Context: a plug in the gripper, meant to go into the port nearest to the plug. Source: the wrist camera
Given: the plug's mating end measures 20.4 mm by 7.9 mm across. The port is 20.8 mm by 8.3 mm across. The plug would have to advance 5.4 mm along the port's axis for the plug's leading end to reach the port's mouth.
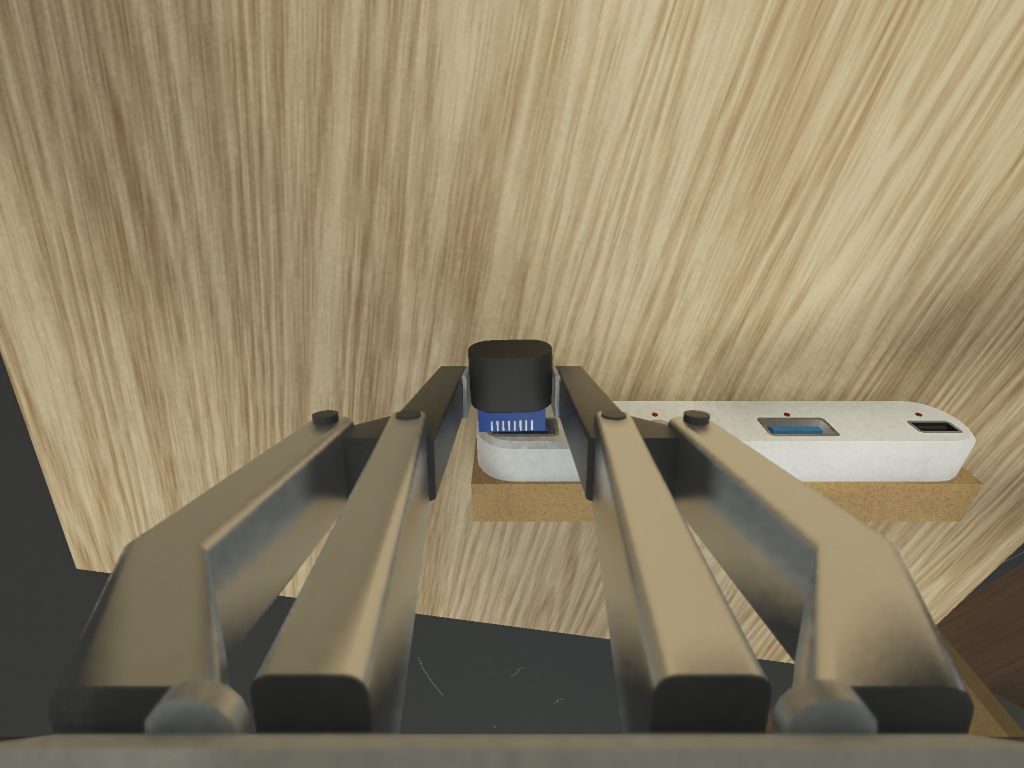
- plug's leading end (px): (512, 424)
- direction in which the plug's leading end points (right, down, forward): [0.02, 0.89, 0.46]
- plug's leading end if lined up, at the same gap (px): (523, 413)
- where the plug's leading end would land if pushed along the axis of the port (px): (512, 438)
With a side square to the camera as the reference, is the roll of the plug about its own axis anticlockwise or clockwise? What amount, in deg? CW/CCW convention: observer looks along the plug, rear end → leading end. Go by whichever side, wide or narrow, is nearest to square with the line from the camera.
0.8° clockwise
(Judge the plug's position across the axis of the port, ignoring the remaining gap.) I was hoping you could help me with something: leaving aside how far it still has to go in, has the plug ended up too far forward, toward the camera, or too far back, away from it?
forward
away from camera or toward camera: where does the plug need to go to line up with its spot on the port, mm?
away from camera, 7 mm
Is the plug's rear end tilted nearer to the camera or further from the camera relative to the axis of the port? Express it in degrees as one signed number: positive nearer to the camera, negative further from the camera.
-1.9
